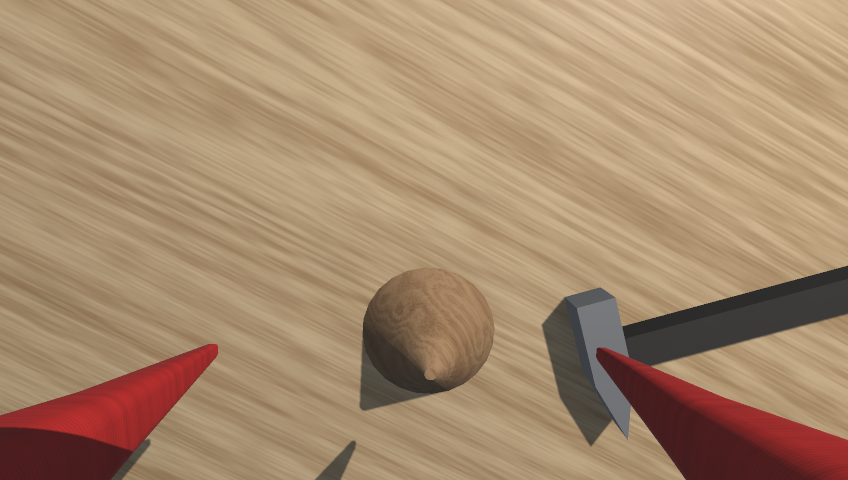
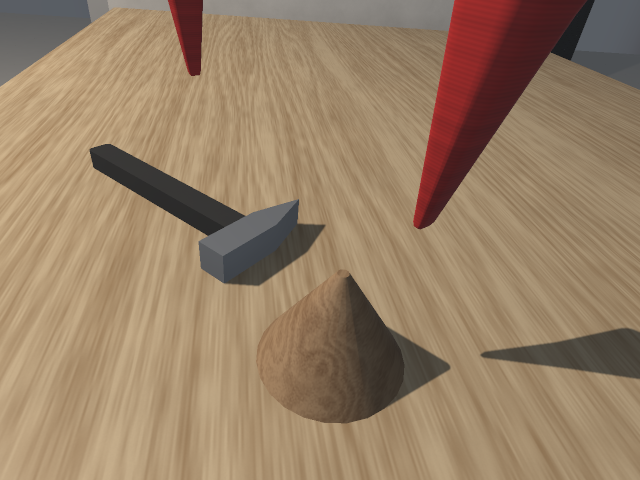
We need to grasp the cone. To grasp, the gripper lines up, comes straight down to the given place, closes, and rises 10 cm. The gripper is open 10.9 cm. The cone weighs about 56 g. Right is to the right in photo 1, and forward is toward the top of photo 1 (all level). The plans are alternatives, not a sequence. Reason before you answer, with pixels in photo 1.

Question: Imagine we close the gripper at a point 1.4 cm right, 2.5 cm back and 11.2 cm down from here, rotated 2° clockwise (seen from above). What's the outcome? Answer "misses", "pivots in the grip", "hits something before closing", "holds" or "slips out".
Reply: Open fingertips: [336, 308] and [541, 316]
Their height above the table: 2.2 cm
Way in: clear.
The fingers overlap it by 1.1 cm from their tips.
They meet a corner or a slope.
That's too steep for friction to hold.
Answer: slips out

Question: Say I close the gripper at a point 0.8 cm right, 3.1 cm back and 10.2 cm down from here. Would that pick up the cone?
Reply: Open fingertips: [322, 328] and [534, 330]
Their height above the table: 3.2 cm
Way in: clear.
The fingers overlap it by 1.2 cm from their tips.
They meet a corner or a slope.
That's too steep for friction to hold.
Answer: No.
